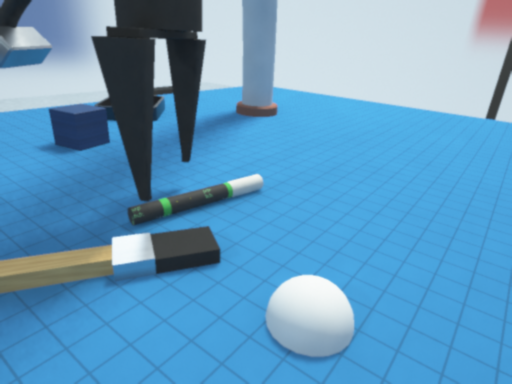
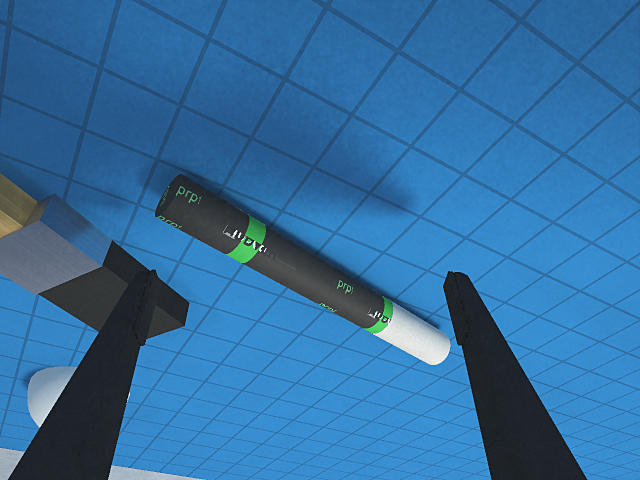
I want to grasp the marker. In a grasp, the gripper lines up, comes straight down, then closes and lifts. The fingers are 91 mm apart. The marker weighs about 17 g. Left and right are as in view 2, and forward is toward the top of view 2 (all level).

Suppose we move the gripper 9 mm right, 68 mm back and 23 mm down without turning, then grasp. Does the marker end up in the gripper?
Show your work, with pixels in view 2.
Open fingertips: (226, 331) and (425, 331)
Their height above the table: 4 mm
Way in: a finger hits the marker at (429, 357).
Answer: No

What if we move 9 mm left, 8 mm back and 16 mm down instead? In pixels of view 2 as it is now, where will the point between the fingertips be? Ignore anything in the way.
(279, 256)

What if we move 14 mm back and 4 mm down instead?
(304, 293)

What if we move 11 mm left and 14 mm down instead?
(271, 245)

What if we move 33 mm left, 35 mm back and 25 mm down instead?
(223, 286)

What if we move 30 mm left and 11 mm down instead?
(212, 254)

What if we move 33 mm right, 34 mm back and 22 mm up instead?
(404, 388)

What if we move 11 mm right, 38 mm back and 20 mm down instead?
(332, 297)
